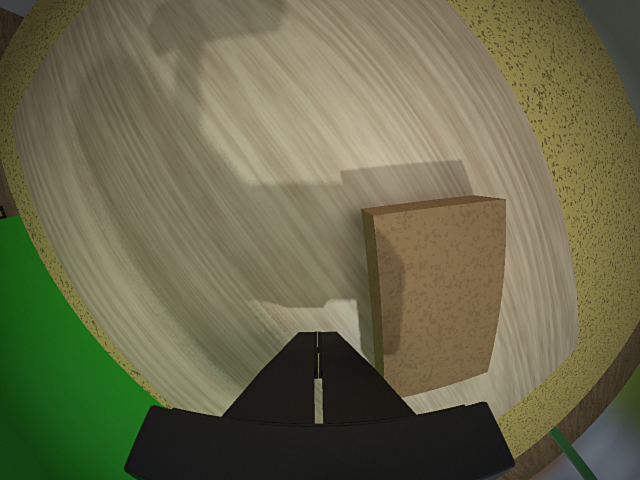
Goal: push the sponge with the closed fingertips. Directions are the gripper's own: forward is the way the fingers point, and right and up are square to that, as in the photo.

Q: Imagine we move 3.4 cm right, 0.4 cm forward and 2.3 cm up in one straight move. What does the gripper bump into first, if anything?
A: The sponge

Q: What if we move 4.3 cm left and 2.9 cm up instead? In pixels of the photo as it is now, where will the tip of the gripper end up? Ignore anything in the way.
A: [220, 284]

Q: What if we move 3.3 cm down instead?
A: [318, 375]

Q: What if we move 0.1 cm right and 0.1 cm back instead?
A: [320, 336]
